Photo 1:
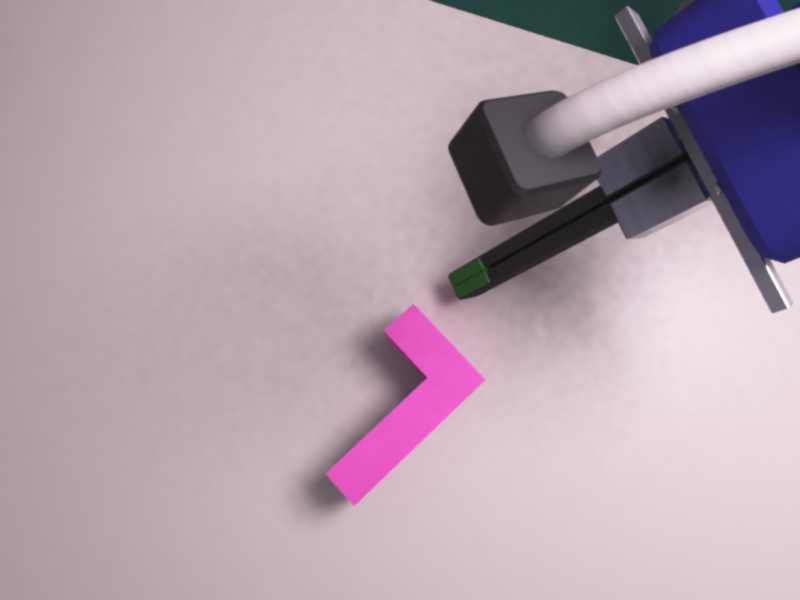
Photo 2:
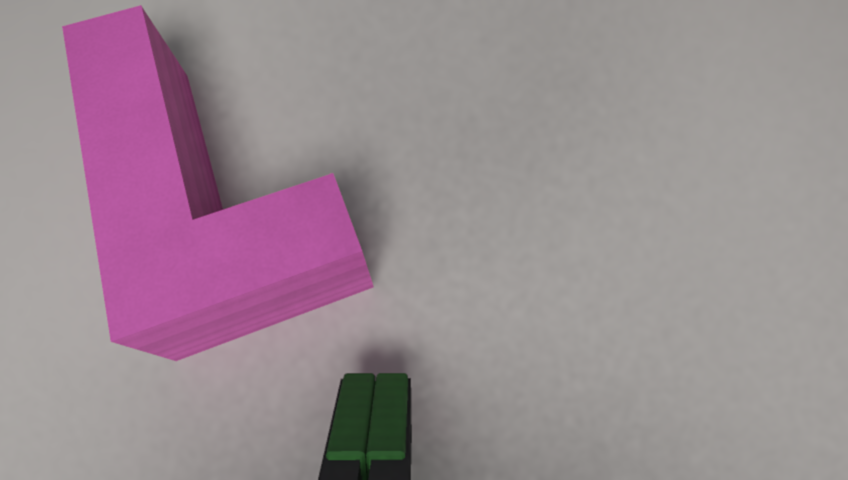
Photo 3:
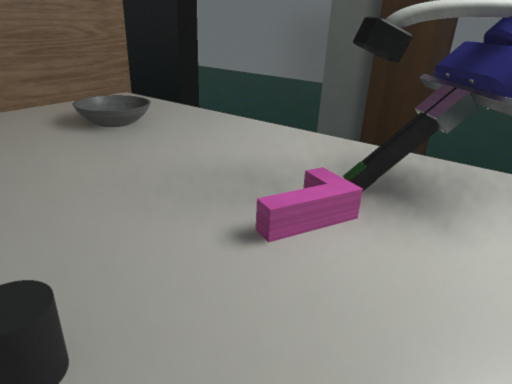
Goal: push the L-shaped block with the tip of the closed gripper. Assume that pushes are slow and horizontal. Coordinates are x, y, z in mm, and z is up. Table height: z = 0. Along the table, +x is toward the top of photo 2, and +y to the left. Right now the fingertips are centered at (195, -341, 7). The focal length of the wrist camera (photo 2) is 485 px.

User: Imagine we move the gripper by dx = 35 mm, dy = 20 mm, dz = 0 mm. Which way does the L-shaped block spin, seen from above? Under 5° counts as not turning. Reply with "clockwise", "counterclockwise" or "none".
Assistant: counterclockwise

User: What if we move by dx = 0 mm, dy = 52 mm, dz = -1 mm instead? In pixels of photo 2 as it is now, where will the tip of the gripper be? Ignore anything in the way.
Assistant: (146, 407)

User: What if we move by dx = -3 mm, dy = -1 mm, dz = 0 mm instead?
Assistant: (383, 420)
